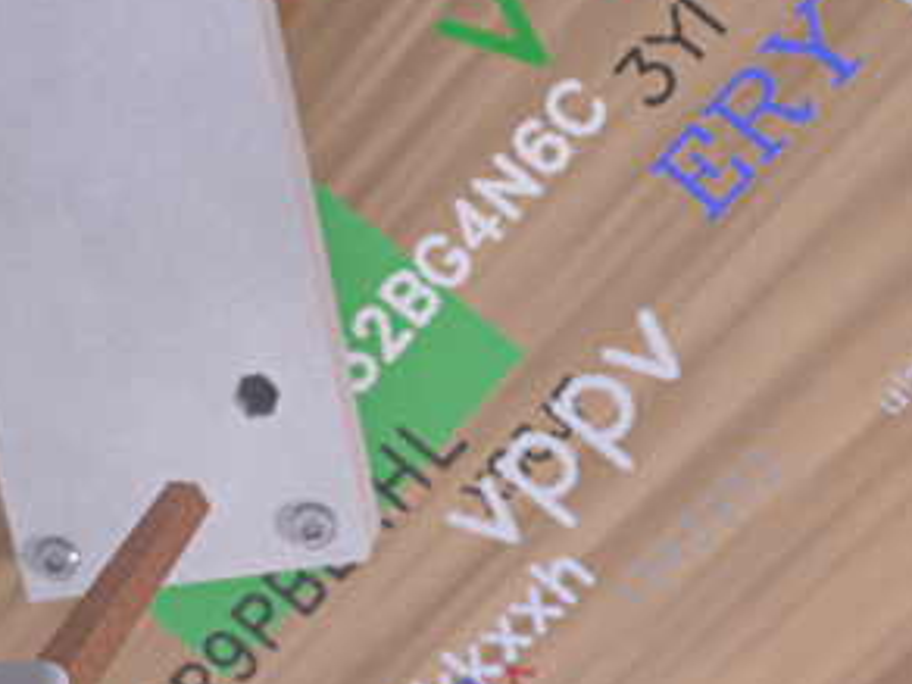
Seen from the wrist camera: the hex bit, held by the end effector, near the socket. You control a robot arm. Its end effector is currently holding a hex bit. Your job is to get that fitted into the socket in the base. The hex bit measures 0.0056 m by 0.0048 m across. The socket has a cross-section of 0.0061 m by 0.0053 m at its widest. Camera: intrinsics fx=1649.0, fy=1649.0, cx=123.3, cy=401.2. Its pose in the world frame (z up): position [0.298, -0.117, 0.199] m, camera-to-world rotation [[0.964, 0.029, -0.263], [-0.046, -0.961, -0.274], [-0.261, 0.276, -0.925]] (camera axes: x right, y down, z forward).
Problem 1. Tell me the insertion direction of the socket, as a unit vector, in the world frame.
[0.00, 0.00, -1.00]

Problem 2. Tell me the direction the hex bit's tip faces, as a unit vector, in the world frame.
[0.00, 0.00, -1.00]

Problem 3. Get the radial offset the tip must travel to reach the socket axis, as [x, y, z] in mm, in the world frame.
[-0.5, -0.4, 0.0]

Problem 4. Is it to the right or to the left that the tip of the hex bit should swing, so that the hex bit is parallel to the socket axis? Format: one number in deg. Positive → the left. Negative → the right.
0

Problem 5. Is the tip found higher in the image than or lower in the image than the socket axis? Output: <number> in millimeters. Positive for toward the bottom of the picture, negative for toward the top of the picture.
-0.4

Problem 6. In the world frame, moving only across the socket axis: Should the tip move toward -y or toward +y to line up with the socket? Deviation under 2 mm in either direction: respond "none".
none

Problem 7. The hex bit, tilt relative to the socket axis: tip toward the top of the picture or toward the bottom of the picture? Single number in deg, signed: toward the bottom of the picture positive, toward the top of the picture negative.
0

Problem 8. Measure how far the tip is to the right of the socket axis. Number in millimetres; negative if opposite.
0.5

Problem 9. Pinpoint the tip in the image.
(184, 504)

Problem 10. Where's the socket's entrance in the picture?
(255, 395)

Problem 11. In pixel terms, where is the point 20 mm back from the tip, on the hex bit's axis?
(130, 581)

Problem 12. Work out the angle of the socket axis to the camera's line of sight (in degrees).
19

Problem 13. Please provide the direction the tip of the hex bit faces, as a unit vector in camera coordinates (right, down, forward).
[0.26, -0.27, 0.93]

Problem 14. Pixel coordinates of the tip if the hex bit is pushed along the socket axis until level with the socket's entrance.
(259, 392)

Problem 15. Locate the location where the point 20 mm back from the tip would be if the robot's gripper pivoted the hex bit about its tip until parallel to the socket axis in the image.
(130, 582)
